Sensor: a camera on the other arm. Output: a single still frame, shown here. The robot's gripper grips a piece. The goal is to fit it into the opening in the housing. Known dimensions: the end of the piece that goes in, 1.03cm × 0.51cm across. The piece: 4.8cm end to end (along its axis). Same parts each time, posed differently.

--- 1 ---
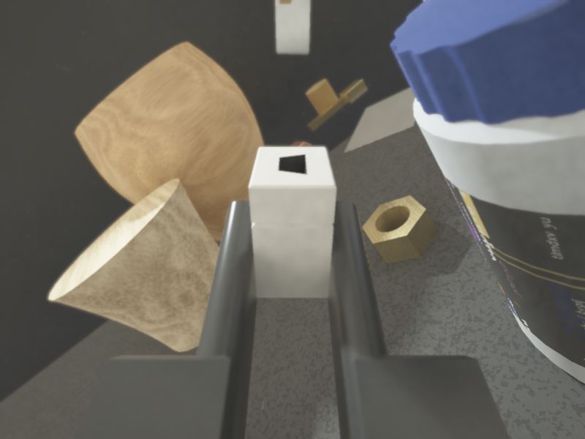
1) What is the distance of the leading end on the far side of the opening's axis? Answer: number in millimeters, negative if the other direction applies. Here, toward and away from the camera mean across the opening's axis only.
0.0
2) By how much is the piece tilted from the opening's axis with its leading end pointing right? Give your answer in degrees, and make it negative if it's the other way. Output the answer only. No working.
0
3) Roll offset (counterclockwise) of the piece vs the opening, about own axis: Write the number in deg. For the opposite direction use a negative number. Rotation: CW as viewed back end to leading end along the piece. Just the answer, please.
0
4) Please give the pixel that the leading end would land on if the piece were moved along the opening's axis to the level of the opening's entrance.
(292, 163)
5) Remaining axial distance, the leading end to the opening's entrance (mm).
20.1 mm

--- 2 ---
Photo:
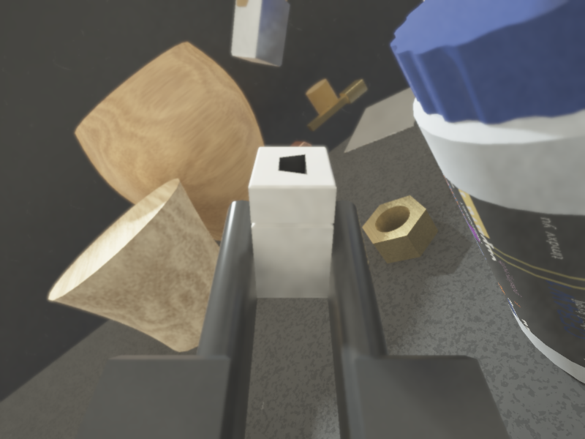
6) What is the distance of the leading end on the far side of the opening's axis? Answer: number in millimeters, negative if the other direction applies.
-1.8
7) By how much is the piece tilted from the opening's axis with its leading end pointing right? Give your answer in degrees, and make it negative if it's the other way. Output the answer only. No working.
-10
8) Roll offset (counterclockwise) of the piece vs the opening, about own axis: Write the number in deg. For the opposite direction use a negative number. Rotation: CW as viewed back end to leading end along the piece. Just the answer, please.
-22
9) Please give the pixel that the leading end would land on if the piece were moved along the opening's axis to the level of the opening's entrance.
(261, 167)
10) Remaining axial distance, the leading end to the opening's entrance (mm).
19.0 mm

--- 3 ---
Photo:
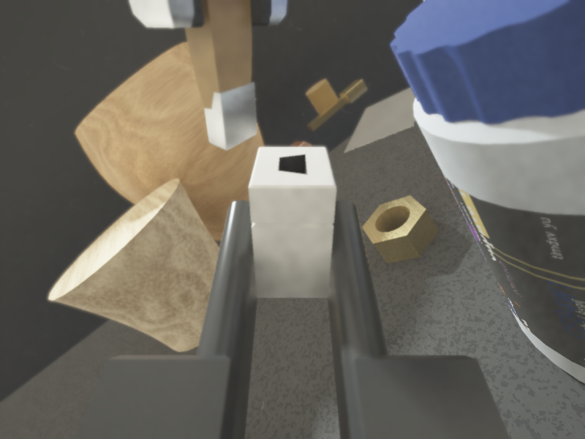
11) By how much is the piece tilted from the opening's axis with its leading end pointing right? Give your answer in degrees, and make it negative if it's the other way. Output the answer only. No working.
0
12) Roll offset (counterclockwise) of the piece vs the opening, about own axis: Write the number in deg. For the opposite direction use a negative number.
-27
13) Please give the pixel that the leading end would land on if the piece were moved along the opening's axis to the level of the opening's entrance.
(234, 165)
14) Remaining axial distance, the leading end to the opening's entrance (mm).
5.2 mm

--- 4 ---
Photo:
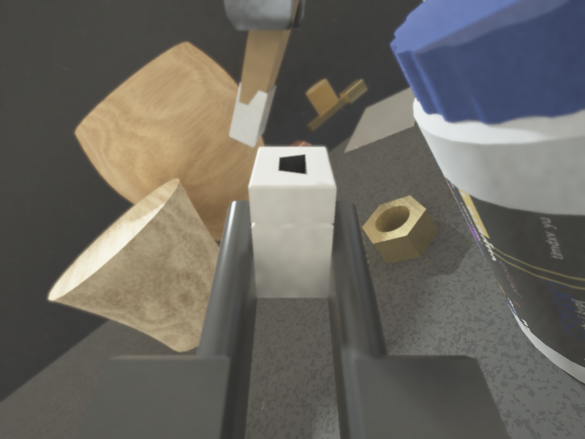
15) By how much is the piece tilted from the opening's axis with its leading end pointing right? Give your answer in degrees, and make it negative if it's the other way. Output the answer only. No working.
-17
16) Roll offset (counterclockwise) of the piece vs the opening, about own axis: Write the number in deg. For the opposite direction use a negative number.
-6
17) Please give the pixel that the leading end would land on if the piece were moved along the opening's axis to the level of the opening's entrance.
(248, 163)
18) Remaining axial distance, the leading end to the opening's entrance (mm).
5.7 mm

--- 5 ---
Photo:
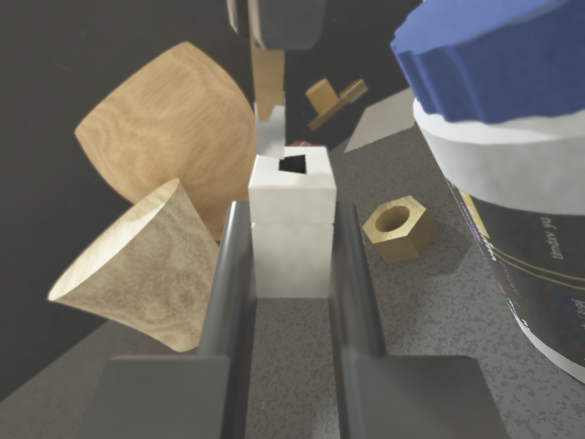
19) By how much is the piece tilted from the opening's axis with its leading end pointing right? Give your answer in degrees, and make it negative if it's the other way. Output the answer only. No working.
-1
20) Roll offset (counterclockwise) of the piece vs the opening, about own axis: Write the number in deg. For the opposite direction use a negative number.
0
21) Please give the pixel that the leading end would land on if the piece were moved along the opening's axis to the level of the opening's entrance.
(272, 163)
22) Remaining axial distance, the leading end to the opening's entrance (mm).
3.1 mm

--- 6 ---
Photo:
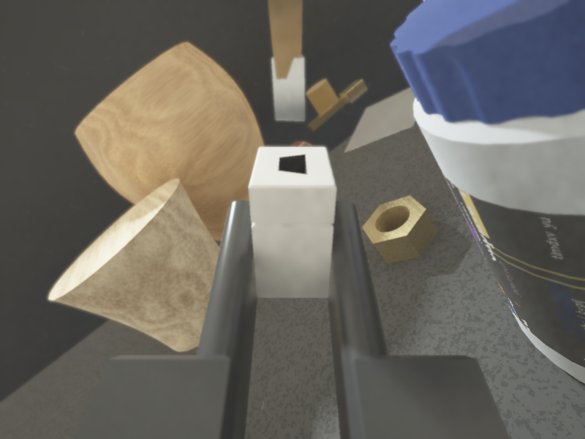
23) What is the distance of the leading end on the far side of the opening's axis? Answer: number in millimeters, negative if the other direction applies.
-1.4
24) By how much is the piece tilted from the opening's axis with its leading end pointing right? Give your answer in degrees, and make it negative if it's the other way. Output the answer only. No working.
2
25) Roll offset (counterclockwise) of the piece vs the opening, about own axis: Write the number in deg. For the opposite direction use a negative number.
0
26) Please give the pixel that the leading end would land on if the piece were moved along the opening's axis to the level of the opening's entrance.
(290, 166)
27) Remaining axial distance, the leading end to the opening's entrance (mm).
9.9 mm

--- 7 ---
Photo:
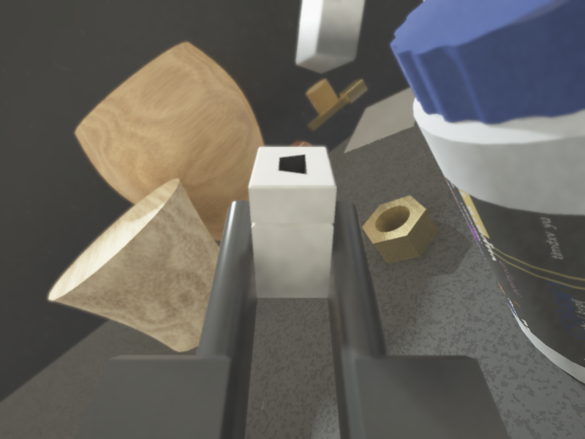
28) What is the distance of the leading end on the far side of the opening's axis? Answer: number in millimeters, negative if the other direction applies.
-10.4
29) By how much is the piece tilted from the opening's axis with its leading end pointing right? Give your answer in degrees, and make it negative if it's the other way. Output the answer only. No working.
-7
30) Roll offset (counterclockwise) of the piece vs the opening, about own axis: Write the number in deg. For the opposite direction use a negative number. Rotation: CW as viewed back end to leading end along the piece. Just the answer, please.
20
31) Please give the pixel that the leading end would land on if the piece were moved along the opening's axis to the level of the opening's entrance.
(315, 186)
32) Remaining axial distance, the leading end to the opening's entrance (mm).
19.4 mm
